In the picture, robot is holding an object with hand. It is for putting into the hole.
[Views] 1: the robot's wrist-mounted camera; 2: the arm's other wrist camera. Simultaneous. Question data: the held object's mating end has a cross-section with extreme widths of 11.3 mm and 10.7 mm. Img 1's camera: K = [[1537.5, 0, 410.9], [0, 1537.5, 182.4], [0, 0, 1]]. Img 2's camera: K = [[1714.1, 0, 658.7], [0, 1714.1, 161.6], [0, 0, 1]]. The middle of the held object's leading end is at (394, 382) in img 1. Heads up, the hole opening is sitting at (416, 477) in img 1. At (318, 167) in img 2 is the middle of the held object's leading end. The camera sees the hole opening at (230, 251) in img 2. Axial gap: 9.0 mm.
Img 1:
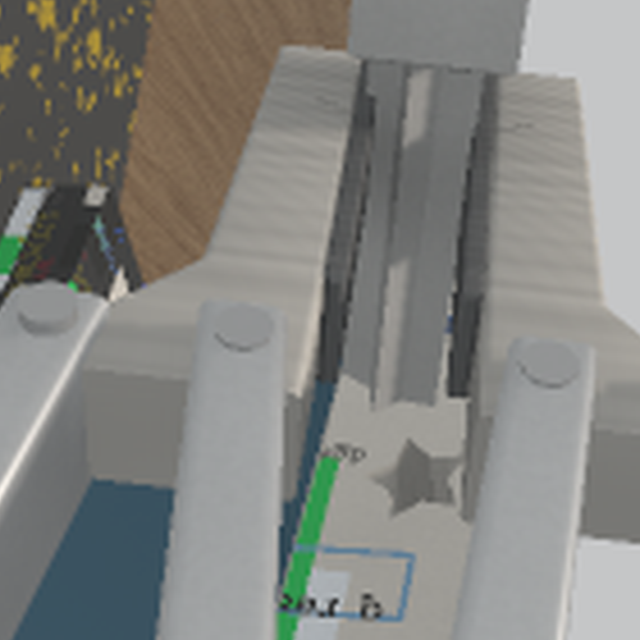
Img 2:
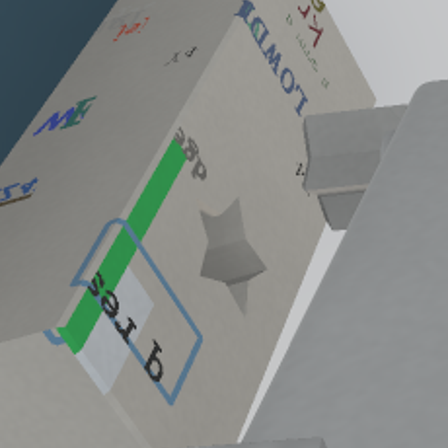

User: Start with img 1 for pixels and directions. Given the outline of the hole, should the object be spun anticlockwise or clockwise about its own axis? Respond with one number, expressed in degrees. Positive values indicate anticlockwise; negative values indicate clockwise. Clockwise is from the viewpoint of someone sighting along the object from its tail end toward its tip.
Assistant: -5
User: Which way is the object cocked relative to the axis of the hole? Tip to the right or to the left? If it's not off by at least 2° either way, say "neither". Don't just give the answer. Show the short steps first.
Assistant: Tip at (394, 382)
30 mm back along its center line: (418, 174)
If it were straight, that would be at (366, 166)
The difference has a component of 51.5 px to the right
At about 10.02 px/mm, that's 51.5 / 10.02 = 5.1 mm
Its tail end leans asin(5.1 / 30) = 10° that way, so its tip points to the left
So: left
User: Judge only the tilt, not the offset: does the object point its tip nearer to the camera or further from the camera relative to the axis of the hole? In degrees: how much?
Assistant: further, 3°
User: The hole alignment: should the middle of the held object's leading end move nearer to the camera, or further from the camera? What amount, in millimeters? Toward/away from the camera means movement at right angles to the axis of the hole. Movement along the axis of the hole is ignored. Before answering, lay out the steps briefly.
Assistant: Img 1: tip at (394, 382), hole at (416, 477)
Img 2: tip at (318, 167), hole at (230, 251)
Let g be the gap along the axis, d the offset away from img 1's camera, and s the offset to the right in img 1
s ≈ -1.2 mm
In img 1 it looks 10.7 mm out along the axis: 0.68 g + 0.74 d = 10.7
In img 2 it looks -5.2 mm across the axis (down is positive): -0.7 d + 0.71 s = -5.2
Solving: g = 9.0 mm, d = 6.2 mm
So: nearer, 6.2 mm
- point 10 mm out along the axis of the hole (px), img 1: (408, 414)
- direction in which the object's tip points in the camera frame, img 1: [-0.09, 0.77, 0.63]
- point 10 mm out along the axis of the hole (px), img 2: (326, 224)
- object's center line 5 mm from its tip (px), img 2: (370, 161)
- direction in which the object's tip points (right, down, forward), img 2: [-0.98, 0.10, 0.18]
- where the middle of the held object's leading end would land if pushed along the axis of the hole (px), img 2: (233, 192)
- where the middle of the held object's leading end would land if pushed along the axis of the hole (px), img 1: (401, 438)
